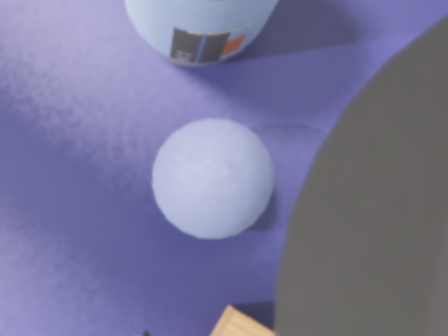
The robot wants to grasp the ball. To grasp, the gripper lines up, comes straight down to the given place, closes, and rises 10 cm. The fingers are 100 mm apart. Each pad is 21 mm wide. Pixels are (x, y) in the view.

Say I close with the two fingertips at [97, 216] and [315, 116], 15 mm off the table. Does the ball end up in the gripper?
Yes
